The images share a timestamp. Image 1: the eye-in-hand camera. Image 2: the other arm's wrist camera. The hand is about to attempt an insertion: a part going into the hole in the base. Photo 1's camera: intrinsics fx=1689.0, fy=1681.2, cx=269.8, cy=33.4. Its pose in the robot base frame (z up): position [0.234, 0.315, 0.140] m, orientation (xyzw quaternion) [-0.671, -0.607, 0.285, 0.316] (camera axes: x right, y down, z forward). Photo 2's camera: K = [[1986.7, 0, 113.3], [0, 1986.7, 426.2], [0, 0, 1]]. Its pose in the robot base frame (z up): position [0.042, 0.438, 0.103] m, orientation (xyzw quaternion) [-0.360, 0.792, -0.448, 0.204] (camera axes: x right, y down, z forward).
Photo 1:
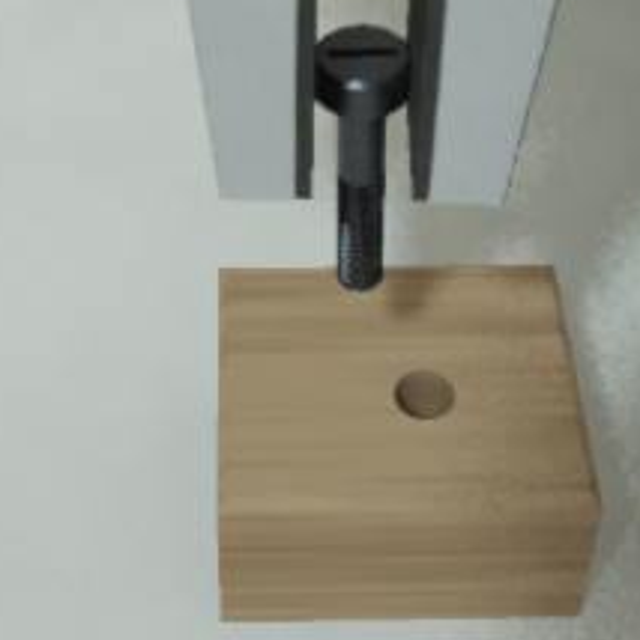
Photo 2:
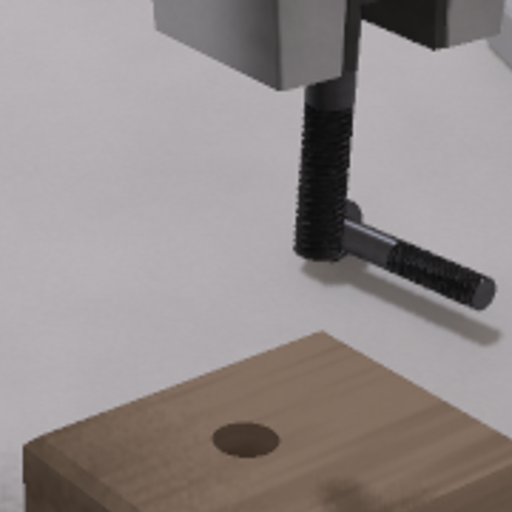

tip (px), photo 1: (359, 276)
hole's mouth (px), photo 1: (424, 394)
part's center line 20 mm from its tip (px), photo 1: (361, 100)
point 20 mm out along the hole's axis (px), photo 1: (438, 242)
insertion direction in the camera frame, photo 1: [0.00, 0.77, 0.64]
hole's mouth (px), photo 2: (245, 439)
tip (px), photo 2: (317, 251)
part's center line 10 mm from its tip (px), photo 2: (327, 133)
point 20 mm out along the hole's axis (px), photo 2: (254, 217)
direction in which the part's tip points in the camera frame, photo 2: [-0.02, 0.86, 0.50]
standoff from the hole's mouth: 1.54 cm
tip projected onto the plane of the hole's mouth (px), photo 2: (308, 418)
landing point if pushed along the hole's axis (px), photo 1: (353, 391)

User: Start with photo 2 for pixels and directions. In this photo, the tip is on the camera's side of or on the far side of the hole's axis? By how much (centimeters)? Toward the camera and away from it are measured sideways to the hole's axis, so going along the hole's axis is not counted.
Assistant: far side, 0.39 cm

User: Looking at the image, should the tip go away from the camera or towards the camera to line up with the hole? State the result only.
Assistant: towards
